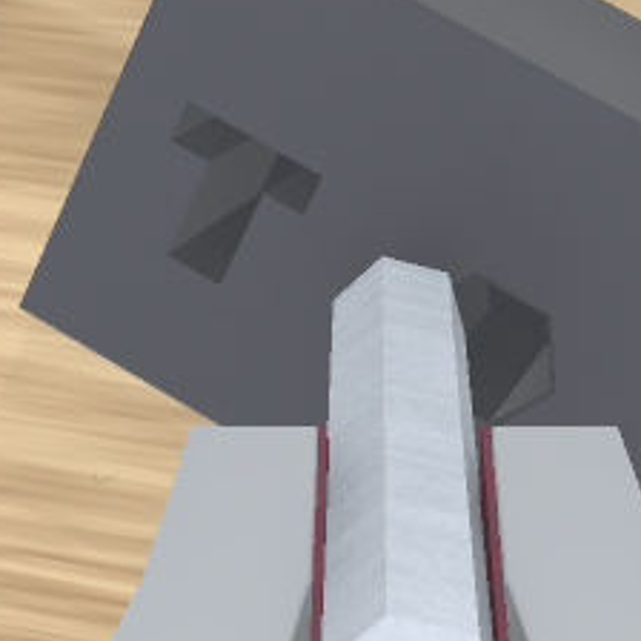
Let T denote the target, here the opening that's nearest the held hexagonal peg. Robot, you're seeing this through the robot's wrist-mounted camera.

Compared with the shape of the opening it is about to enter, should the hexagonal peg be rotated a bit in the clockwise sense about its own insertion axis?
Yes

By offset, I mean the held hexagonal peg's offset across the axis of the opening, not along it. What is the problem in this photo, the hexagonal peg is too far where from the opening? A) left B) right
A

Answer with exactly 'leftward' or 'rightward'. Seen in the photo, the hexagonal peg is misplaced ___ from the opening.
leftward

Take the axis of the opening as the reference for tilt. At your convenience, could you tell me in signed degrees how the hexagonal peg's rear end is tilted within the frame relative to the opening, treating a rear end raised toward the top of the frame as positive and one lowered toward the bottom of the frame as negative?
-7°

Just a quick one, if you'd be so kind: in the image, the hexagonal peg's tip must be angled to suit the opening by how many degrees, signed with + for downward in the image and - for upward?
+7°

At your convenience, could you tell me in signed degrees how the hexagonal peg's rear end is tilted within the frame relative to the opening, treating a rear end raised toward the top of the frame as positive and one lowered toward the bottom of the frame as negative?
-7°

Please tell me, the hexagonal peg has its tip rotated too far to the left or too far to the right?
Too far to the left.

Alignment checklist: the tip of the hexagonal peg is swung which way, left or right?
left

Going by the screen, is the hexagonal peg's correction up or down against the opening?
The correction is down on the screen.

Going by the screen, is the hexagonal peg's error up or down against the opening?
The error is up on the screen.

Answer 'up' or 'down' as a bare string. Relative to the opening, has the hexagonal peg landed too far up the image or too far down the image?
up
